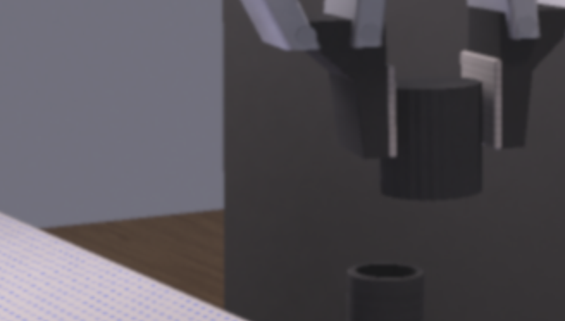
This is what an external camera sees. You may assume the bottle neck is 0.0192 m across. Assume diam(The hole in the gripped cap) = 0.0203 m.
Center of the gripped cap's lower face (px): (431, 190)
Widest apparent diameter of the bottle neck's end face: 77 px
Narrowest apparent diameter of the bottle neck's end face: 18 px
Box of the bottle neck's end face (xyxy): [348, 262, 424, 279]
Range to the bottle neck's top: 36.7 cm
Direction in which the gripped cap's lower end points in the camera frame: [0.03, 0.96, 0.29]
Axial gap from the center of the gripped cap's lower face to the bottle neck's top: 19.6 mm
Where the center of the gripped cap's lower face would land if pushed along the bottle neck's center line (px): (428, 267)

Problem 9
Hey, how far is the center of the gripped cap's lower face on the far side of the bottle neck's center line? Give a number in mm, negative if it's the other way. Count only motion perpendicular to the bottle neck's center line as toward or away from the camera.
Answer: 4.5

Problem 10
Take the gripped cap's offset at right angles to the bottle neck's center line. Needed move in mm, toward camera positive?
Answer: 4.5 mm

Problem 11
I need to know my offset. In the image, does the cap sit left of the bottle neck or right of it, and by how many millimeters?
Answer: Right of it, 10.5 mm

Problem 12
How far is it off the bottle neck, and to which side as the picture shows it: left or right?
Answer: 10.5 mm to the right

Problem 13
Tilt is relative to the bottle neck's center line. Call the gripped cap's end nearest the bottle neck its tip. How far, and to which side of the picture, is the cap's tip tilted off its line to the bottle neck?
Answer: 3° to the right

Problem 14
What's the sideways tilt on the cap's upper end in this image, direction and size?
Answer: Left, 3°
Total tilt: 3 degrees
